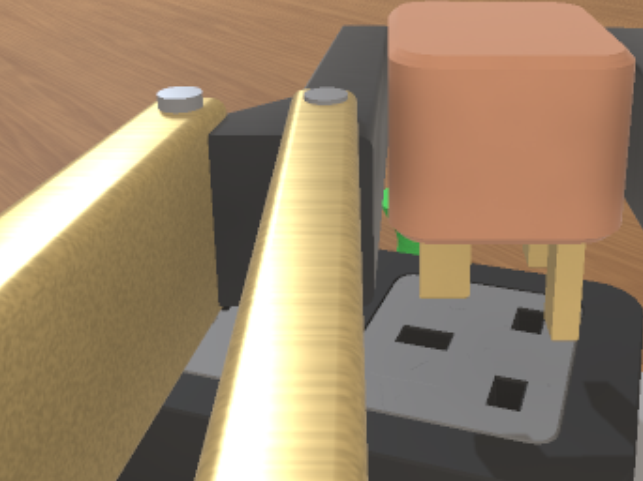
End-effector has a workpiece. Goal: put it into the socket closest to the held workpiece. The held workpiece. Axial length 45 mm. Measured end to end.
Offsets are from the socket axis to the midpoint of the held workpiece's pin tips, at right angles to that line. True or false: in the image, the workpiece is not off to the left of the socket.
True
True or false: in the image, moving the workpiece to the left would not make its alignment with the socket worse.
True
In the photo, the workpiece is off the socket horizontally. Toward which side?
The right side
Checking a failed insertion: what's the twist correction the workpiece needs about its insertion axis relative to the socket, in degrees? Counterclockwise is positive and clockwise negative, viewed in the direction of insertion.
-18°
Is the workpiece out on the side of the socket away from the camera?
No
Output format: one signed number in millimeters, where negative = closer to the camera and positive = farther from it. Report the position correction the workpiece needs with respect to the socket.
7.1
